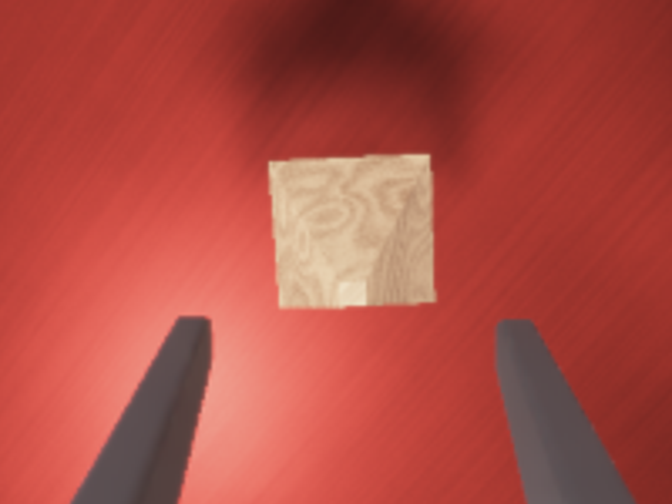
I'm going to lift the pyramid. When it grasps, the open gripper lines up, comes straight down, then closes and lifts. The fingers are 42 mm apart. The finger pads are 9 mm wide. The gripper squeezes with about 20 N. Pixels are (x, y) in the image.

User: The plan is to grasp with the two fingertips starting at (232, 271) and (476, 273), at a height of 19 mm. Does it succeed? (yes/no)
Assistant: yes
